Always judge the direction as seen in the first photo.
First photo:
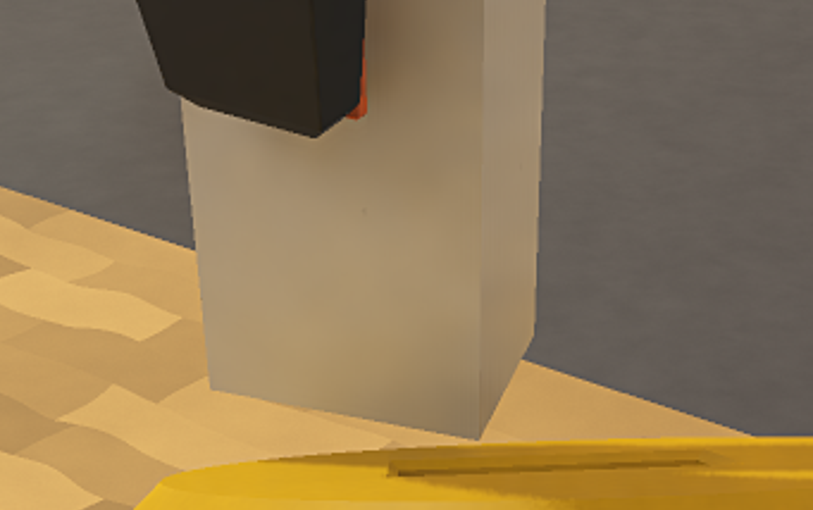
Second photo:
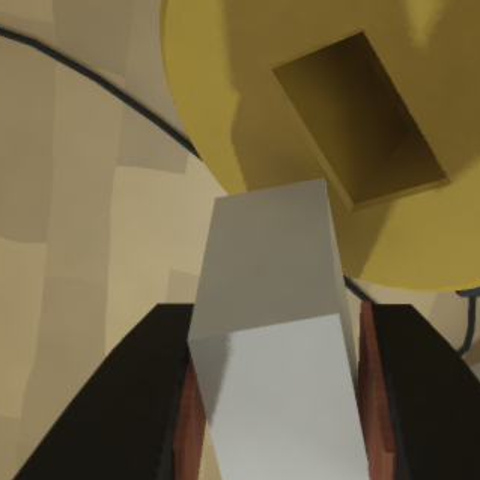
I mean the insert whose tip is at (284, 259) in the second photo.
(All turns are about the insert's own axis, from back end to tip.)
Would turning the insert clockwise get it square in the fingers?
Yes
